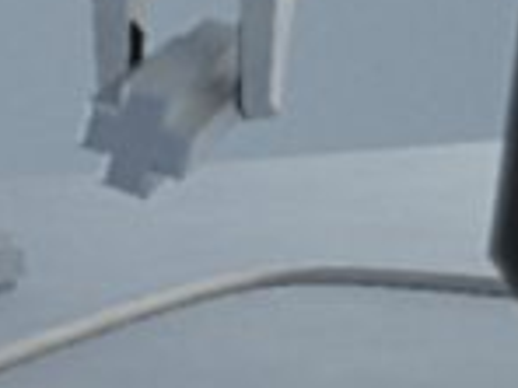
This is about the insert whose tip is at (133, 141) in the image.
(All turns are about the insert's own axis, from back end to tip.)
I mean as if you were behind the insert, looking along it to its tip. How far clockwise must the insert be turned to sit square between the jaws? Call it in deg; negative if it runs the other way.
21

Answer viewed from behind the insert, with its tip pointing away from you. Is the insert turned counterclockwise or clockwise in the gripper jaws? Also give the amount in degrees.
21° counterclockwise

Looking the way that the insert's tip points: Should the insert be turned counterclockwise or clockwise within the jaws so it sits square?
clockwise
